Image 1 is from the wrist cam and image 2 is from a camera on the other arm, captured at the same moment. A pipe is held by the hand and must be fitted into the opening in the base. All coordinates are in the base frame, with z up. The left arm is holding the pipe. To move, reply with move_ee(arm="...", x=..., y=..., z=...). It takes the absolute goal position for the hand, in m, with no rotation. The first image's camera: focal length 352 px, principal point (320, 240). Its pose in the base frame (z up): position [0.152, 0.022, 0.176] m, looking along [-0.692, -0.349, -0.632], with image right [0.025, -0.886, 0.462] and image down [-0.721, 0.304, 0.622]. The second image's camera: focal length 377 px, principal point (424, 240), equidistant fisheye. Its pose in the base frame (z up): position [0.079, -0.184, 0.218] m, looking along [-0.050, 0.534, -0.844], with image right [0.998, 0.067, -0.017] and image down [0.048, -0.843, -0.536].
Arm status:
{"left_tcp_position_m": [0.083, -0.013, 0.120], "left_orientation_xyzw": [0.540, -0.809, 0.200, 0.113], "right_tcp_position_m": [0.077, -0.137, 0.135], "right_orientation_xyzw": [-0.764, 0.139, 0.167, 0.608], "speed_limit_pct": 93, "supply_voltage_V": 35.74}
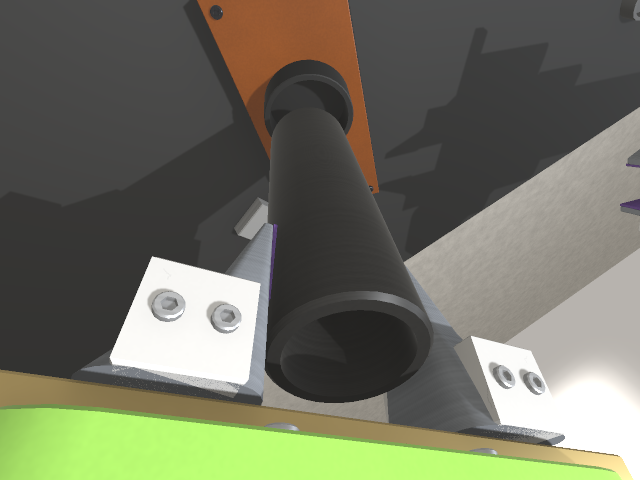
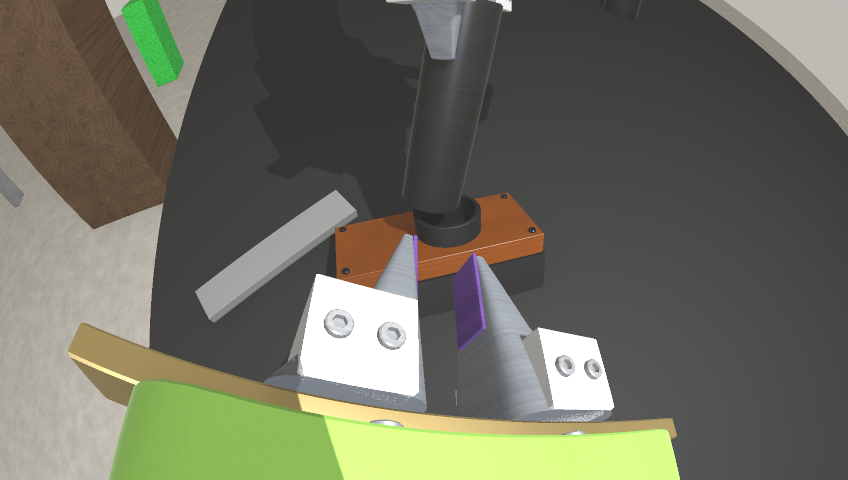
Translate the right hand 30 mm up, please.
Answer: move_ee(arm="right", x=0.077, y=-0.137, z=0.165)
